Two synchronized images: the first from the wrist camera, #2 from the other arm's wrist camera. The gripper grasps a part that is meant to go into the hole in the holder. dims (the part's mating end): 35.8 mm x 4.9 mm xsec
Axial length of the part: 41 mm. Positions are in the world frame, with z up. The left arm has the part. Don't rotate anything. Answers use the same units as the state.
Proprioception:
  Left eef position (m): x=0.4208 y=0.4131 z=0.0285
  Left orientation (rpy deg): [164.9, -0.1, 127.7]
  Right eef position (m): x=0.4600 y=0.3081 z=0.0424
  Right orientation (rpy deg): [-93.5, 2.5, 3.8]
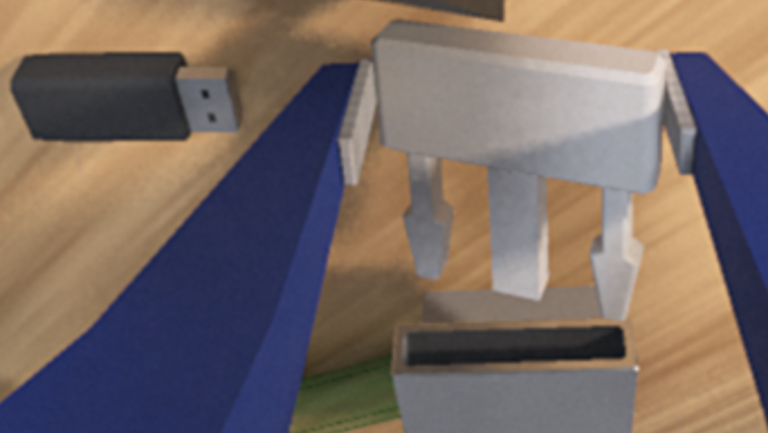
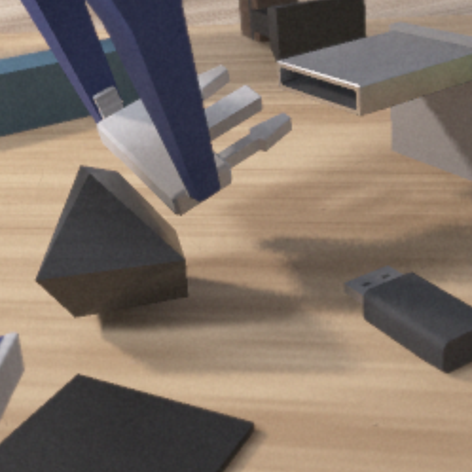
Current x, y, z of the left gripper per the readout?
x=0.4208 y=0.4131 z=0.0285
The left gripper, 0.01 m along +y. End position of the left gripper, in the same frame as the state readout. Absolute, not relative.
x=0.4208 y=0.4231 z=0.0285
